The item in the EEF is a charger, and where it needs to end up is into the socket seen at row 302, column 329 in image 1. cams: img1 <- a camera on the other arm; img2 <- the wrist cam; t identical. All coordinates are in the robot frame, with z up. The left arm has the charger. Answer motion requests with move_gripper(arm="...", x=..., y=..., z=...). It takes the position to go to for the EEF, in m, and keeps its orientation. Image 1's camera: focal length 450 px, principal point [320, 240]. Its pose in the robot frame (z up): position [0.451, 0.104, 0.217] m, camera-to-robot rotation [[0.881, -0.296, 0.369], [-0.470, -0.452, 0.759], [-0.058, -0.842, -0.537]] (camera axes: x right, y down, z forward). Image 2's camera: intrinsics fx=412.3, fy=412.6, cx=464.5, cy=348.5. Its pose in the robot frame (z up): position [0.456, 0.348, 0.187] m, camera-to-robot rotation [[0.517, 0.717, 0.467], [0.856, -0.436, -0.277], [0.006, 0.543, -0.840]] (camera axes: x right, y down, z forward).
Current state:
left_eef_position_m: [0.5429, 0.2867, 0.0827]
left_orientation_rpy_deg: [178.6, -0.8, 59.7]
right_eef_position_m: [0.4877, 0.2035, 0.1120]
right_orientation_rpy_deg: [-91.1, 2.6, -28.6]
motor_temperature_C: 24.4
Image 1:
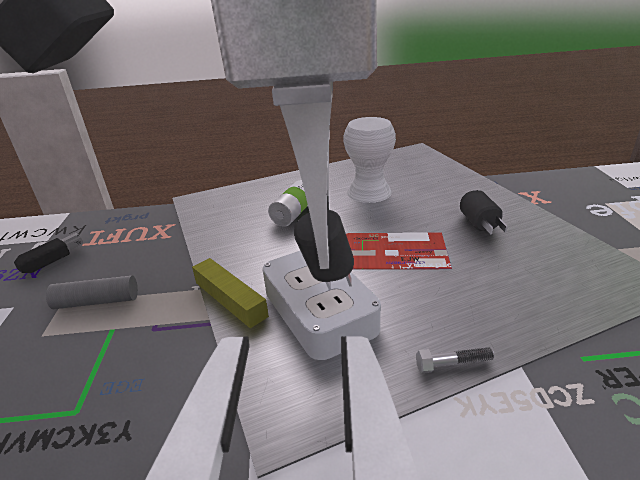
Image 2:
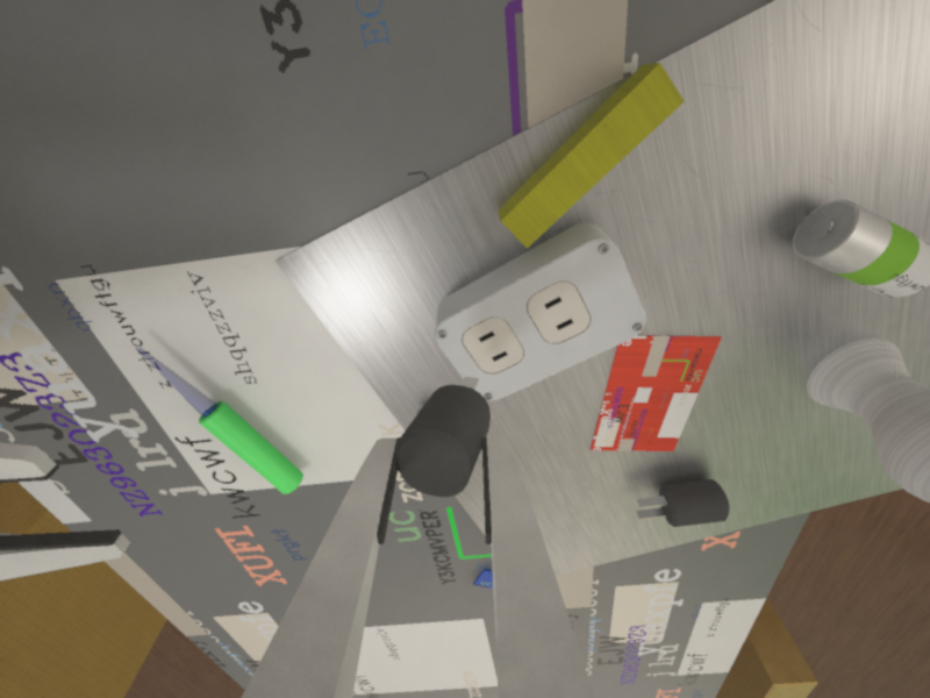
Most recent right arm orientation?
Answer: [-91.1, 2.6, -28.6]

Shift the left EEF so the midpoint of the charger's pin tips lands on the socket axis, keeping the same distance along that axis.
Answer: move_gripper(arm="left", x=0.5415, y=0.2998, z=0.0827)

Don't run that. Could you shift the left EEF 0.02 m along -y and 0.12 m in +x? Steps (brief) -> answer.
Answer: Now at [0.5429, 0.2867, 0.0827]
Move by [0.1200, -0.0200, 0.0000]
x: 0.5429 + 0.1200 = 0.6629
y: 0.2867 - 0.0200 = 0.2667
z: 0.0827 + 0.0000 = 0.0827
=> move_gripper(arm="left", x=0.6629, y=0.2667, z=0.0827)
